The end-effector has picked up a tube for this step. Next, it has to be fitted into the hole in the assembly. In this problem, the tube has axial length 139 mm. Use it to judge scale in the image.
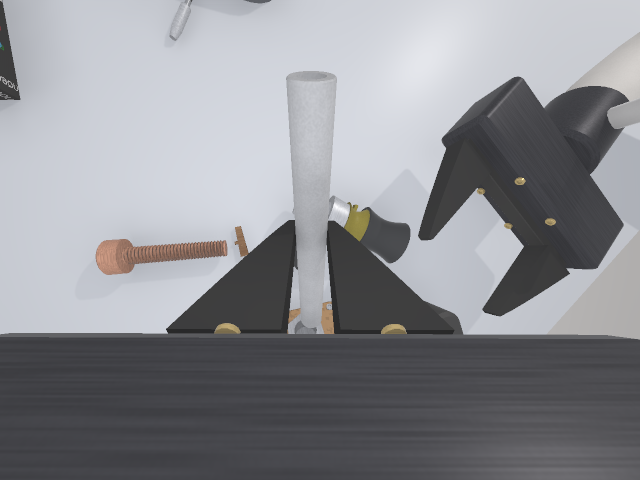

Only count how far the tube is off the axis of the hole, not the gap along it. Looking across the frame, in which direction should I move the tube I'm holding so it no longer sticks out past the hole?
To the left.
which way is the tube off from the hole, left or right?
right
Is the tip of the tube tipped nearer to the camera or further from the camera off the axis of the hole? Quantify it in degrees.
0°
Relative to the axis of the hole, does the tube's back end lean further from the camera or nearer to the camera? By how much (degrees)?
0°
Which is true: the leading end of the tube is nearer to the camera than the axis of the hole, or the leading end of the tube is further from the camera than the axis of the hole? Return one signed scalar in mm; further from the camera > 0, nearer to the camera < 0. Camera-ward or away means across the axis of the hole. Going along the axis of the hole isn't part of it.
5.9
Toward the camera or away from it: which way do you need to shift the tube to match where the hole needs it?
Toward
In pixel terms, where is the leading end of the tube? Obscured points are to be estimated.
(311, 318)
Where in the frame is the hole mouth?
(305, 329)
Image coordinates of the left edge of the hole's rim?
(294, 329)
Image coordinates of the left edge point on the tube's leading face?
(300, 318)
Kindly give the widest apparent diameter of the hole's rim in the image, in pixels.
22
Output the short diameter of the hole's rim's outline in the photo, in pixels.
21
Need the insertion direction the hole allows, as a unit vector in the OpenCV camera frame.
[-0.01, 0.70, 0.71]
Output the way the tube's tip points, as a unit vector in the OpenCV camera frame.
[-0.01, 0.71, 0.71]
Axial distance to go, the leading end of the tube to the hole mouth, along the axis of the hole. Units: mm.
4.6 mm
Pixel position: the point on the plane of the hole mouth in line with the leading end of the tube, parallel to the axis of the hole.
(311, 321)
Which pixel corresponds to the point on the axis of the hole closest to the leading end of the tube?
(305, 326)
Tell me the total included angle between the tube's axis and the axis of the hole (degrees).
0
